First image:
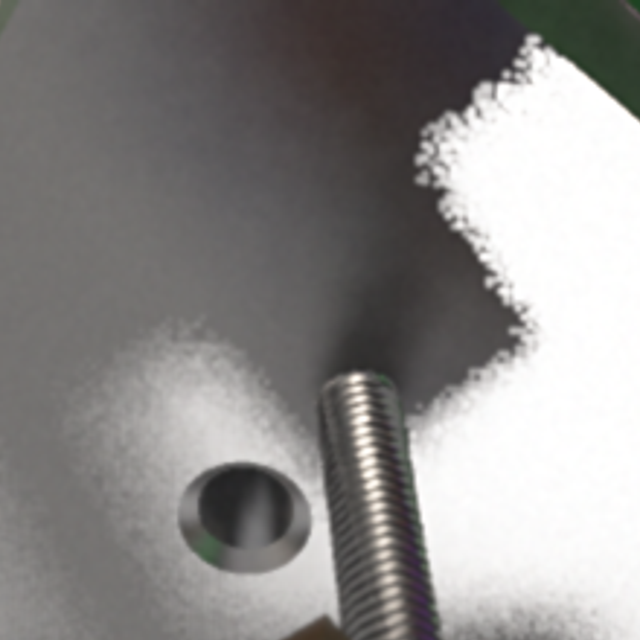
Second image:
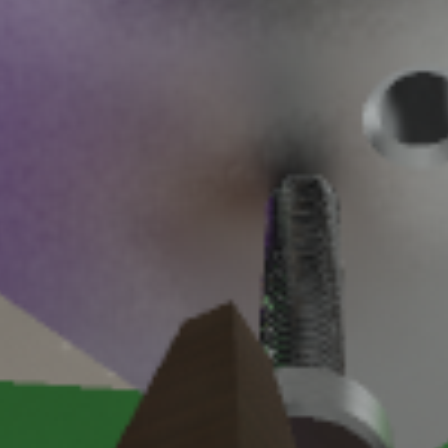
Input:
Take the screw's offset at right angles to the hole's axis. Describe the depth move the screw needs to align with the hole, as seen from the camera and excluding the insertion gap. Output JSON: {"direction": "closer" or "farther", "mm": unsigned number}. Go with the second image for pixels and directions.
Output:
{"direction": "closer", "mm": 8.2}
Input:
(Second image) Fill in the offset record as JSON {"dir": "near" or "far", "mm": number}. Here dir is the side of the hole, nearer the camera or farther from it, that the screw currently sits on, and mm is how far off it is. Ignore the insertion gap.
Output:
{"dir": "far", "mm": 8.2}
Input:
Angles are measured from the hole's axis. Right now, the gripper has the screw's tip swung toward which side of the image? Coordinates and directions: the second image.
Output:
Right
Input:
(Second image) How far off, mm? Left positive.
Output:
14.1 mm
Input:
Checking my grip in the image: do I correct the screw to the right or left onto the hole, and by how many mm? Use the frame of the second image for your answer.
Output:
Right, 14.1 mm
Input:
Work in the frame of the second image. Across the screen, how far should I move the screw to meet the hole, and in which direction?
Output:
14.1 mm to the right
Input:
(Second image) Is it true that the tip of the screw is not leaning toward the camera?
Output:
Yes
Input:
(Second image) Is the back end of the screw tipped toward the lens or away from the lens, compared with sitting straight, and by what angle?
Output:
Toward the lens, 7°
